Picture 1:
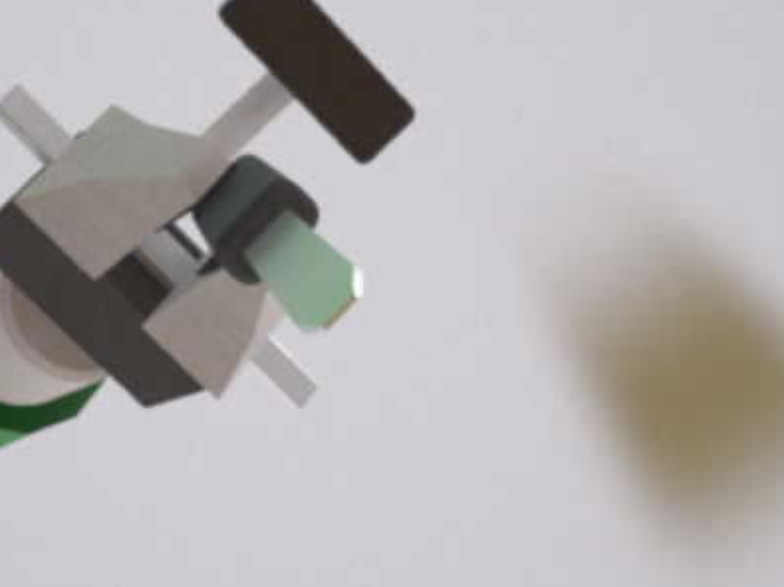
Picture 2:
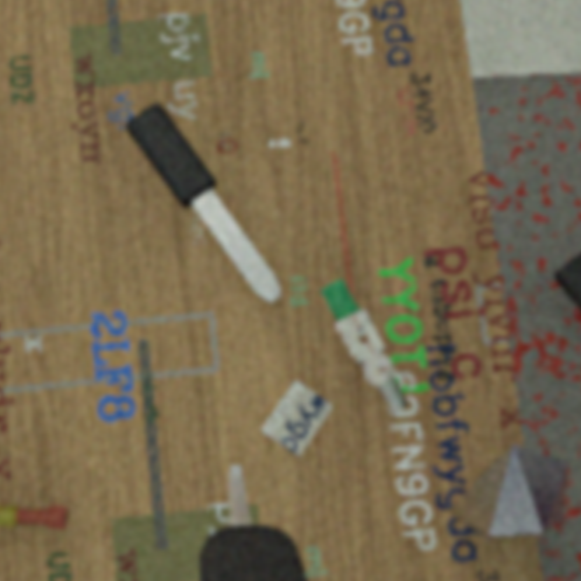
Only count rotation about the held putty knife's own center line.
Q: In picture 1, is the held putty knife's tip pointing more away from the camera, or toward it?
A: Toward
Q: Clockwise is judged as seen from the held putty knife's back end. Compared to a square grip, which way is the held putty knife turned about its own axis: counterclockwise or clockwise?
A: Clockwise
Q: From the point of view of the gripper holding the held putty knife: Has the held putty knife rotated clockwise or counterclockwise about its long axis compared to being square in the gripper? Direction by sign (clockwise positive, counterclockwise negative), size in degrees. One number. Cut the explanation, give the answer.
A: +2
